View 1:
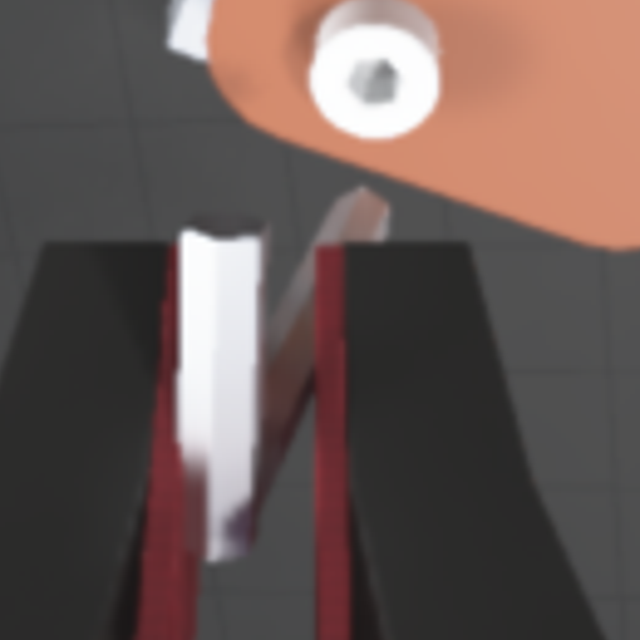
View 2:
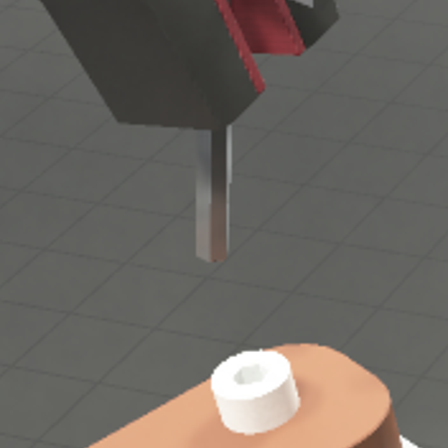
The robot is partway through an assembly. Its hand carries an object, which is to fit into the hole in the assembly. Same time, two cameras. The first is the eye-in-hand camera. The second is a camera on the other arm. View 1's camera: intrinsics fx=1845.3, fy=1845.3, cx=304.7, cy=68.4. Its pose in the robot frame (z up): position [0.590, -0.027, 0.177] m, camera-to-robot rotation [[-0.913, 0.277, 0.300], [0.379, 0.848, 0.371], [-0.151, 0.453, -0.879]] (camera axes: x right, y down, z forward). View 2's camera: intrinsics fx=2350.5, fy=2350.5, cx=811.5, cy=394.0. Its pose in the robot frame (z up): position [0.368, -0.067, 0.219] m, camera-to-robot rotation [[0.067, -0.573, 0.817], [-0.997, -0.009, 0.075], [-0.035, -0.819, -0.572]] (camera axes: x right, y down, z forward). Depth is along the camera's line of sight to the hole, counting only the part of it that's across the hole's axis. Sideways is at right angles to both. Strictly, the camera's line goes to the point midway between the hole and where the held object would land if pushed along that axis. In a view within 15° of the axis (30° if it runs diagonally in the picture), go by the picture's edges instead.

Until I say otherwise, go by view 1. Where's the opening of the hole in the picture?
[375, 84]
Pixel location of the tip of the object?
[362, 213]
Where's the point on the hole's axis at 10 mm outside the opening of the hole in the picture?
[370, 143]
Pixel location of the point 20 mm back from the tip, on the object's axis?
[312, 315]
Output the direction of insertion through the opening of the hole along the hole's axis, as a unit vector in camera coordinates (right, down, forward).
[0.07, -0.48, 0.87]
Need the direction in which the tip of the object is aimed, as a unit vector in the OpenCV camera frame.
[0.20, -0.27, 0.94]
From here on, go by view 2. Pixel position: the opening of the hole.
[249, 372]
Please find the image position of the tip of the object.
[212, 254]
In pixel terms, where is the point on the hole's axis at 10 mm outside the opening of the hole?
[232, 315]
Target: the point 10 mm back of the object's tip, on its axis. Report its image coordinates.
[213, 192]
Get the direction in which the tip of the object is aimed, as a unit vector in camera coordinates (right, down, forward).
[-0.16, 0.79, 0.60]
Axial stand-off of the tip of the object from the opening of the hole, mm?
20 mm
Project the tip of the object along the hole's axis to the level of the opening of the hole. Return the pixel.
[248, 371]
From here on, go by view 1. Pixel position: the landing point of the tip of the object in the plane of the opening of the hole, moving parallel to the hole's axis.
[373, 87]
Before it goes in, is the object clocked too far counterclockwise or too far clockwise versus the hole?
counterclockwise
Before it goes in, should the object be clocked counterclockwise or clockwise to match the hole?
clockwise
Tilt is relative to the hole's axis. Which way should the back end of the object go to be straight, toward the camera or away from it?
Away from the camera, by 12°.
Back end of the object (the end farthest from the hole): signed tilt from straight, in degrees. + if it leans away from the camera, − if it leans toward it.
-12°
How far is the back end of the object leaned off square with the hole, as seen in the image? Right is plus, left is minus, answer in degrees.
-8°
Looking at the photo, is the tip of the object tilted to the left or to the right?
To the right.
